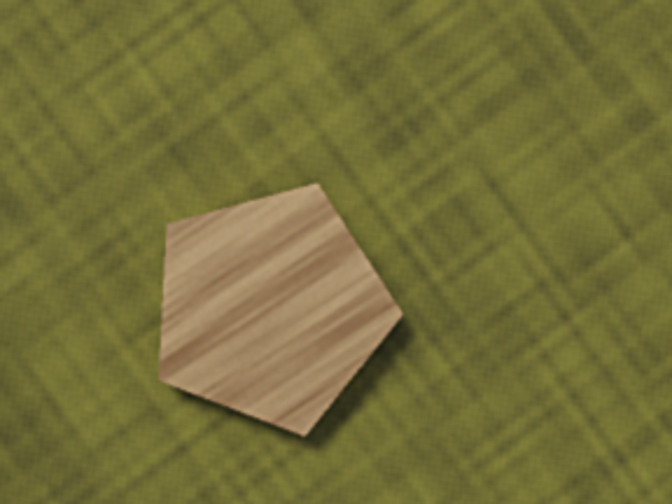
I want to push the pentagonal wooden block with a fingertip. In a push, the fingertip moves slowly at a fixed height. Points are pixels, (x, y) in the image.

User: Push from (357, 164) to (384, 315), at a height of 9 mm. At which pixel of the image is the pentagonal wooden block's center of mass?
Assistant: (270, 307)

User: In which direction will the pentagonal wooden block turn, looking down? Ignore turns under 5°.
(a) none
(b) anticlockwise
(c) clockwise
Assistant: c
